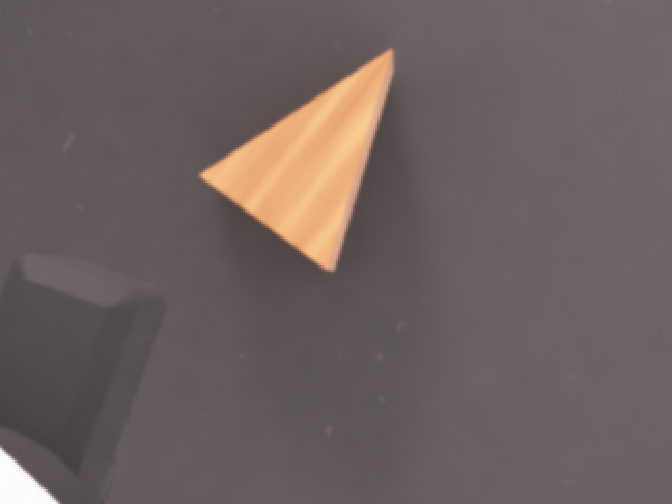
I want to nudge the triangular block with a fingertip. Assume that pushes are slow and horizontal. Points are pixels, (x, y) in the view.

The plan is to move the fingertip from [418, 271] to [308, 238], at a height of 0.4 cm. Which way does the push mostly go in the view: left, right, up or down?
left

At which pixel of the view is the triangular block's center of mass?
[311, 169]

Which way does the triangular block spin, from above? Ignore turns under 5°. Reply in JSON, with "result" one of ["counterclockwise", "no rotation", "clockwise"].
{"result": "clockwise"}
